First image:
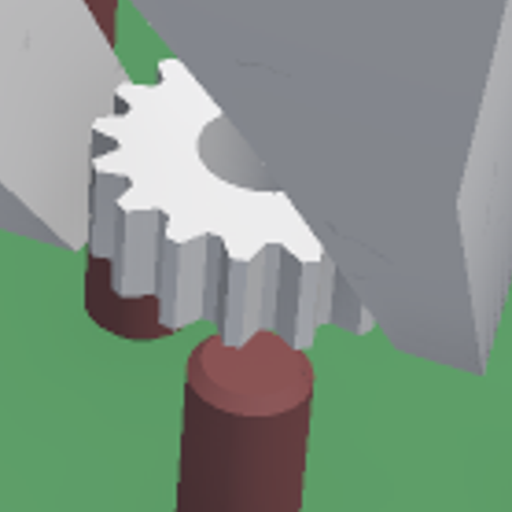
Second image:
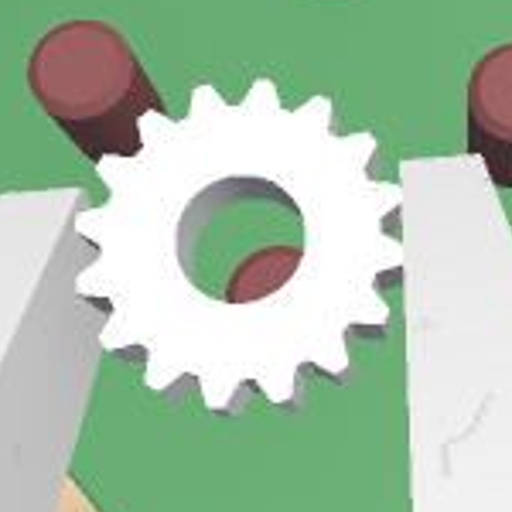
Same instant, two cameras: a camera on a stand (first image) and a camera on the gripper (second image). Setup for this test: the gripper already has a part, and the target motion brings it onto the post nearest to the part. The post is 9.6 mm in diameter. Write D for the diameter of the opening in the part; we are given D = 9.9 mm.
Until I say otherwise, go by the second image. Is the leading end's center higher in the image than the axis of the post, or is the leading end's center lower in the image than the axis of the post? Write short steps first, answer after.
Leading end at [253, 258], post at [278, 297]
Gap along the axis ≈ 11.0 mm
Pushed straight on, it lands at [269, 283]
Its miss has a component of 13.5 px toward the top of the picture
Scale that way ≈ 11.49 px/mm
Offset = 13.5 / 11.49 = 1.2 mm
Answer: Higher
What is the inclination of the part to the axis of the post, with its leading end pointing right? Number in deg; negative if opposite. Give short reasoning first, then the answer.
Leading end at [253, 258]
10 mm back along its center line: [236, 232]
If it were straight, that would be at [236, 232]
The difference has a component of 0.4 px left
At about 13.55 px/mm, that's 0.4 / 13.55 = 0.0 mm
Its upper end leans asin(0.0 / 10) = 0° that way
Answer: 0
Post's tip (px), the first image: [251, 361]
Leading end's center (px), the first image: [258, 233]
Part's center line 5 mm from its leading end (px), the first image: [262, 179]
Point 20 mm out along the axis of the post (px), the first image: [269, 147]
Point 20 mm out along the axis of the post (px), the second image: [248, 250]
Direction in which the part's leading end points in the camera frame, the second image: [-0.01, 0.32, 0.95]
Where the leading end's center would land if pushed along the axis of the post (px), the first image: [248, 348]
